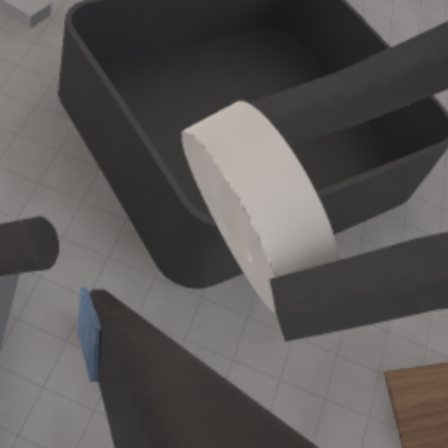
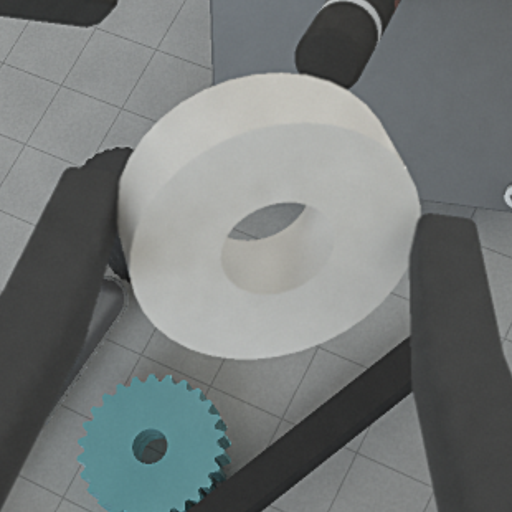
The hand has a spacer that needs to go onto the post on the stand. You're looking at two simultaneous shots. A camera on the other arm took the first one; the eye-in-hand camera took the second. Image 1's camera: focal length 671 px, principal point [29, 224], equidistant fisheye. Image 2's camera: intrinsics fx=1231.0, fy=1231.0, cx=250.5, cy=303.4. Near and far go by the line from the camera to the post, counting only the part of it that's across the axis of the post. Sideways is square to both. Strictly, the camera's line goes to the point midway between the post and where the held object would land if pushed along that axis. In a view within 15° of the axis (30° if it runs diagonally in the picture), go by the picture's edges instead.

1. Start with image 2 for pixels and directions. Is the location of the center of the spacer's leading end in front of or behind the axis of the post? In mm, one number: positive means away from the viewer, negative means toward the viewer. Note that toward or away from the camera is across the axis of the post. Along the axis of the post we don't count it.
+3
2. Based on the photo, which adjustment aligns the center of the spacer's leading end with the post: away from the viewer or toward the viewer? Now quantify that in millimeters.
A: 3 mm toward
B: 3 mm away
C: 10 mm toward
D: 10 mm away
A
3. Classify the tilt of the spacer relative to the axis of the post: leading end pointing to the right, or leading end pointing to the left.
Left
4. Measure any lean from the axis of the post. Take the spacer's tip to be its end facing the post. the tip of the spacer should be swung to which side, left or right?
right
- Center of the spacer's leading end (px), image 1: [231, 224]
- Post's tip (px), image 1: [47, 242]
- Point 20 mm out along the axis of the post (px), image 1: [129, 228]
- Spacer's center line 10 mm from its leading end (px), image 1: [275, 200]
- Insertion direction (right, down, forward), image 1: [-0.82, 0.15, 0.55]
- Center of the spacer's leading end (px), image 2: [256, 196]
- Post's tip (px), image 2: [327, 63]
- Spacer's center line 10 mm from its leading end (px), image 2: [273, 239]
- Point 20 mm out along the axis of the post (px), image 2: [297, 113]
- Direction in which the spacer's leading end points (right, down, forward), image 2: [-0.23, -0.65, 0.72]
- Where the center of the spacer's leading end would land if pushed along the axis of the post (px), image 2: [324, 81]
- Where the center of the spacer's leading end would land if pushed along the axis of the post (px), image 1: [54, 252]
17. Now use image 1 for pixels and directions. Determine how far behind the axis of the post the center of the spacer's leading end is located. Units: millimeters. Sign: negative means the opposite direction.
+2
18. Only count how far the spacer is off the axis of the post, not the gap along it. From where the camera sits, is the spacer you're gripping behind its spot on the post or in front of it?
Behind
